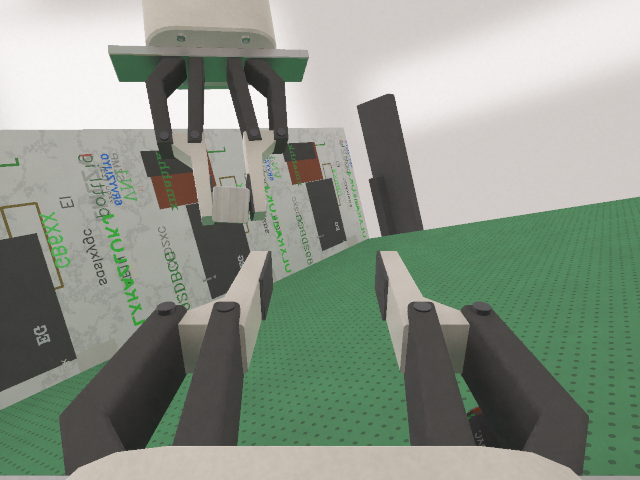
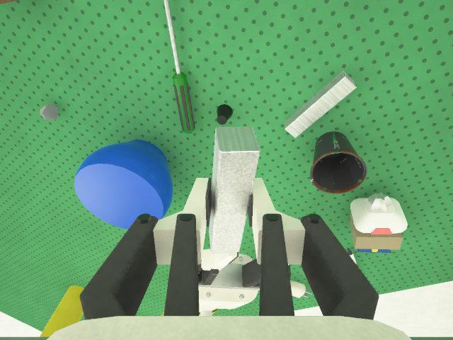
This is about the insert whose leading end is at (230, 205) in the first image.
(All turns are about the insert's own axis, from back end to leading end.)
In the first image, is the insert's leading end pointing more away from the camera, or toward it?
toward
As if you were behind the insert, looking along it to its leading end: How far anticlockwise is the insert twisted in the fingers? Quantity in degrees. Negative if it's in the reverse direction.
8
